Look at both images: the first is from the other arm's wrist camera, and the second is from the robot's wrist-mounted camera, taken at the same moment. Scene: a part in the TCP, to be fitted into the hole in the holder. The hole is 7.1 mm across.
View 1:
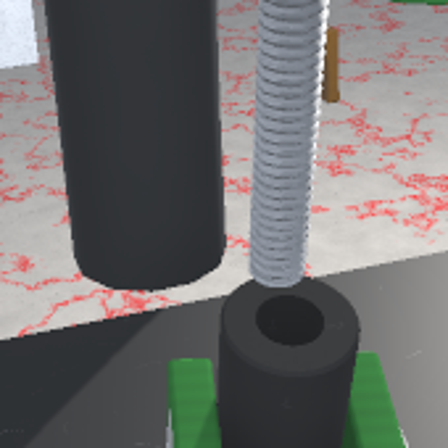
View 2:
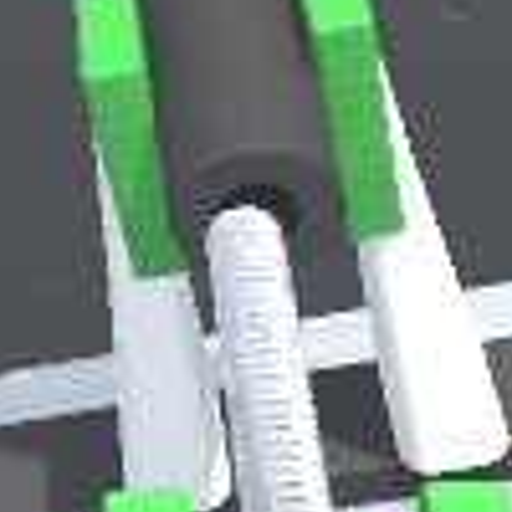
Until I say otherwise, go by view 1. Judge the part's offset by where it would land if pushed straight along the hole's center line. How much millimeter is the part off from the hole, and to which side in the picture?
1.8 mm to the left

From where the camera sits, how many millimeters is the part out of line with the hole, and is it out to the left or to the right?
1.8 mm, to the left

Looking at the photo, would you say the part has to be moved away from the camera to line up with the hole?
No

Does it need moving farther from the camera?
No.
